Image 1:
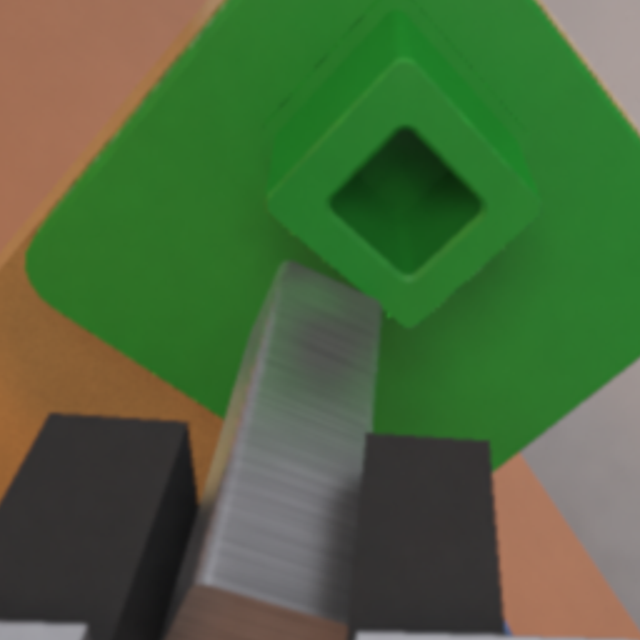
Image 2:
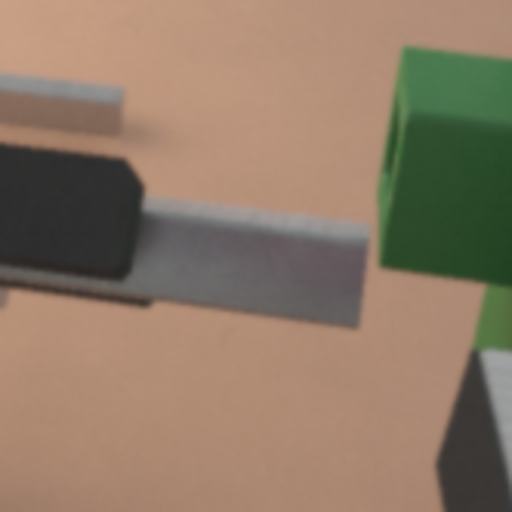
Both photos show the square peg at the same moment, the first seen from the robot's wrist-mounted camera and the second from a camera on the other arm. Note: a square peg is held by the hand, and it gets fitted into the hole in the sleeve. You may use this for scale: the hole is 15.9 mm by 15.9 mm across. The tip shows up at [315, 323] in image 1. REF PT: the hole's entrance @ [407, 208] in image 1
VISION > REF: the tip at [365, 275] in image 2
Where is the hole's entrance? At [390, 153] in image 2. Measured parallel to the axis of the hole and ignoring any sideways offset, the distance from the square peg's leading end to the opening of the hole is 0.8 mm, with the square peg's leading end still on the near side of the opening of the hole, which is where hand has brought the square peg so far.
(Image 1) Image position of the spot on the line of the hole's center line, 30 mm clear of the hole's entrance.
[420, 317]
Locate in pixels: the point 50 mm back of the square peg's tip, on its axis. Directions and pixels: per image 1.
[269, 559]
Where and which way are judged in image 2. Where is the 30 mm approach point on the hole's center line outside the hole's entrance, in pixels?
[208, 129]
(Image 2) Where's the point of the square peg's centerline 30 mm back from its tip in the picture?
[191, 251]
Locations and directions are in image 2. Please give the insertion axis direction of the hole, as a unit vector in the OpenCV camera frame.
[0.99, 0.13, -0.10]
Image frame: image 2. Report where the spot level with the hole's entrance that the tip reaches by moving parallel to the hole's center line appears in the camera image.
[370, 276]
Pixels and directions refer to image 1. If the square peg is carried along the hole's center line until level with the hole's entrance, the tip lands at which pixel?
[315, 320]
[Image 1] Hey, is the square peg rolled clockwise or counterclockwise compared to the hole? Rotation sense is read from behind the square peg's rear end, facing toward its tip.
Counterclockwise
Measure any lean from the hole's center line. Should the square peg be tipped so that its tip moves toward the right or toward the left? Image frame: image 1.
Its tip should move toward the left.
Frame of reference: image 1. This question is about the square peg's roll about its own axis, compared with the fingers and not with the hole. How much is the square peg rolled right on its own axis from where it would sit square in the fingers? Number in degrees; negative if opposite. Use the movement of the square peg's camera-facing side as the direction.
22
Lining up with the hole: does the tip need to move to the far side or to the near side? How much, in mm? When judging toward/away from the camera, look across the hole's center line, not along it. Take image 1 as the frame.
Near side, 17.9 mm
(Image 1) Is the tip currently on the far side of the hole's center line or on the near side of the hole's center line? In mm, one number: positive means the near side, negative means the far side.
-17.9
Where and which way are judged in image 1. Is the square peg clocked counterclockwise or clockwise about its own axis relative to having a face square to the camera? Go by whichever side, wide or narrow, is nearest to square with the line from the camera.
Clockwise
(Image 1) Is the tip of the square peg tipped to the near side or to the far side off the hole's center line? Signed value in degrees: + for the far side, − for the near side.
0
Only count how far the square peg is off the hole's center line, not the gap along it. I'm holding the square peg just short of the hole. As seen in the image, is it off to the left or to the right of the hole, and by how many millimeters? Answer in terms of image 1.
To the left, 13.4 mm
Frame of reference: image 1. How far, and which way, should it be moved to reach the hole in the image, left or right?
13.4 mm right
